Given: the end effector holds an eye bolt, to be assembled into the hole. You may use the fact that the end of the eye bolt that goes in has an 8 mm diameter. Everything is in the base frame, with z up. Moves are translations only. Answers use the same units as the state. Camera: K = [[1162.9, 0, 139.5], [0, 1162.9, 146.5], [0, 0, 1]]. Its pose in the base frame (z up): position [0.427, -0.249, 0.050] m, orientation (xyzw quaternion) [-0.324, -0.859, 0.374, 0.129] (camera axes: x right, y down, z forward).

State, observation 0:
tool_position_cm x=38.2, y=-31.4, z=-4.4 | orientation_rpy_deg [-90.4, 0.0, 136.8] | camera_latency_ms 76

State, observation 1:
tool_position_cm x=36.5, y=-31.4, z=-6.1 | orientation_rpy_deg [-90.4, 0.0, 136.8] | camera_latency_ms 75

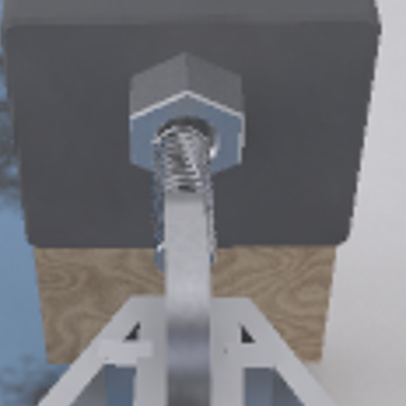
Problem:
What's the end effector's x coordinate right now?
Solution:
36.5
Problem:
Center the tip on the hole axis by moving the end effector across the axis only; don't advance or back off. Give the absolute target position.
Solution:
x=36.4, y=-31.3, z=-6.5
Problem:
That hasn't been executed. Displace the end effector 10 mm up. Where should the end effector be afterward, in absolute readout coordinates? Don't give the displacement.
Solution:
x=36.5, y=-31.4, z=-5.1
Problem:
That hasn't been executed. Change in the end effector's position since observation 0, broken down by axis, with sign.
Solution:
x=-1.7, y=0.0, z=-1.7
